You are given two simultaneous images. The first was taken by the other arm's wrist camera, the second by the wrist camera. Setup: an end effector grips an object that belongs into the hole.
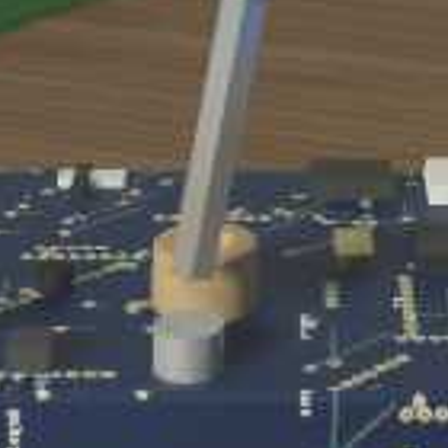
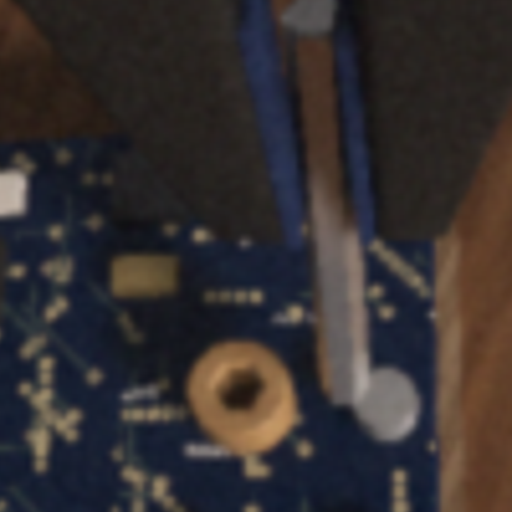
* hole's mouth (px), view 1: x=206, y=240
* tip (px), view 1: x=191, y=272
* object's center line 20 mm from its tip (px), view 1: x=225, y=97
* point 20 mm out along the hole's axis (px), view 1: x=208, y=71
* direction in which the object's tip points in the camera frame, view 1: [-0.21, 0.96, 0.20]
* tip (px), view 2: x=345, y=387
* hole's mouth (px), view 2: x=237, y=386
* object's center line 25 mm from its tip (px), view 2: x=335, y=265
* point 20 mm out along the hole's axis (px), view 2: x=210, y=323
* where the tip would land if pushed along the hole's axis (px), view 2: x=346, y=392
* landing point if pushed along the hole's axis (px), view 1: x=191, y=286
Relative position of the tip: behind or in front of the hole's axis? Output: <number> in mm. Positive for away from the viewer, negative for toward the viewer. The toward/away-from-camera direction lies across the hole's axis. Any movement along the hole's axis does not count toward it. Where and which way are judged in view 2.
-4.5
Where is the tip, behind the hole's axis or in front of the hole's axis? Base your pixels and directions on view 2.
in front
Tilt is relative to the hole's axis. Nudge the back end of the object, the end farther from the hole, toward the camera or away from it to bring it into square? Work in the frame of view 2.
Toward the camera
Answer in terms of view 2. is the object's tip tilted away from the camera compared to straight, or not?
no
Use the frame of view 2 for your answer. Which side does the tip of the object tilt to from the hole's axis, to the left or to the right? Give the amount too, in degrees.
3.7° left
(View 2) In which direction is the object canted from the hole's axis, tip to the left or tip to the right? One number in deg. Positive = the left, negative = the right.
3.7
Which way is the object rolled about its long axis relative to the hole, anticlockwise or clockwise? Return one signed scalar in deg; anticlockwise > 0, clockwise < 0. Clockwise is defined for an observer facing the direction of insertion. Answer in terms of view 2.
-1.2
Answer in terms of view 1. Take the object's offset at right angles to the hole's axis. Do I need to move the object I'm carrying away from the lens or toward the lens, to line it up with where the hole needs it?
I need to move it away from the lens.
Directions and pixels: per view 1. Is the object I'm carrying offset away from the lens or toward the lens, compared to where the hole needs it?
It's offset toward the lens.
